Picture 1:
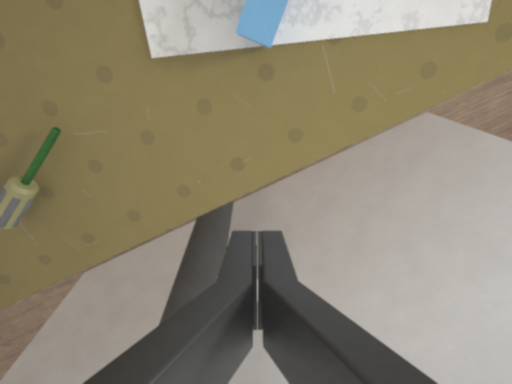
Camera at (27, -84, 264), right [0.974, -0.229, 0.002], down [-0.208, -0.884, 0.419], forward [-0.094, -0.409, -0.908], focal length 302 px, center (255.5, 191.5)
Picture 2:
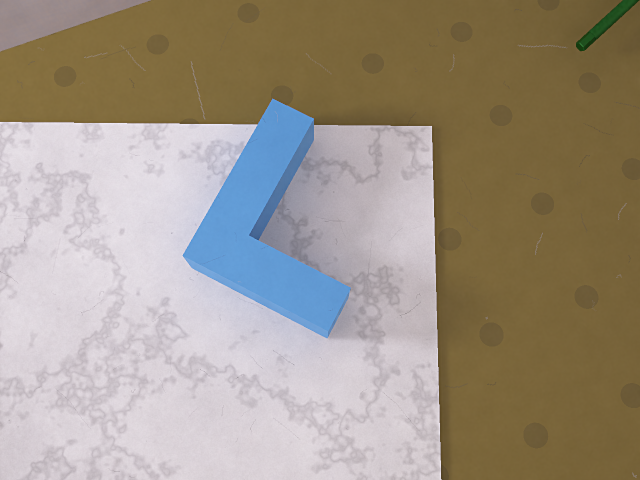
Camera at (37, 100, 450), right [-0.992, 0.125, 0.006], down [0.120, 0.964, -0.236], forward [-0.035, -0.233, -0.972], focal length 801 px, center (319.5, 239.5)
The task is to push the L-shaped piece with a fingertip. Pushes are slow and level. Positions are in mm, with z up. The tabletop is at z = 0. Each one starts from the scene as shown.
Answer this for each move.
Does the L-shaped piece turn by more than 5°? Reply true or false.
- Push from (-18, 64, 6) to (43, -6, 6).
false
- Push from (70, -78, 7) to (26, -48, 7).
true
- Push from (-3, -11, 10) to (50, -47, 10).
true
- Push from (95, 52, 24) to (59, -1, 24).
false
